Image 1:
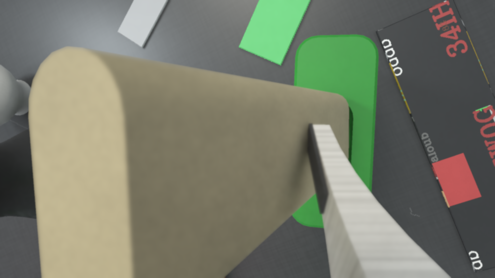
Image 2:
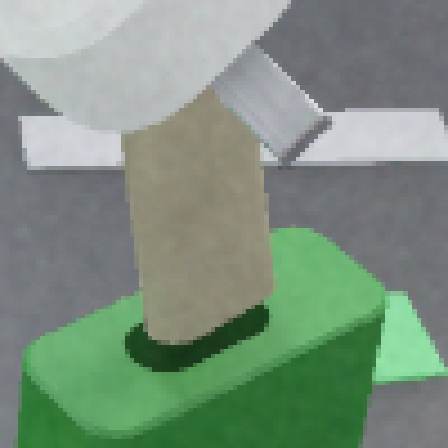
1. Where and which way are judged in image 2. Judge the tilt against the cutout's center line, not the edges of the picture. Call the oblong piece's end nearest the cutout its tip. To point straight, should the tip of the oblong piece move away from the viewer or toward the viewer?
away
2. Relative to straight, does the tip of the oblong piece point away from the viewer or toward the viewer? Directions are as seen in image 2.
toward
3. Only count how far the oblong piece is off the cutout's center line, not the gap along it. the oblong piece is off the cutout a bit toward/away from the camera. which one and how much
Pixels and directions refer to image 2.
away, 2.9 mm
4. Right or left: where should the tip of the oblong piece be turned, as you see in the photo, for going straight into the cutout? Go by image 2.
left
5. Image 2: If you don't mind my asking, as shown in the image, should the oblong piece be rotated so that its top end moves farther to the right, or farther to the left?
Its top end should move 12.1° farther to the right.
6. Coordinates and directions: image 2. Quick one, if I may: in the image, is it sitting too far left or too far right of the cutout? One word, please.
right
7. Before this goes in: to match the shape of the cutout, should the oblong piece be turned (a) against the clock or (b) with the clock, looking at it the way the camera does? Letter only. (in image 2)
b
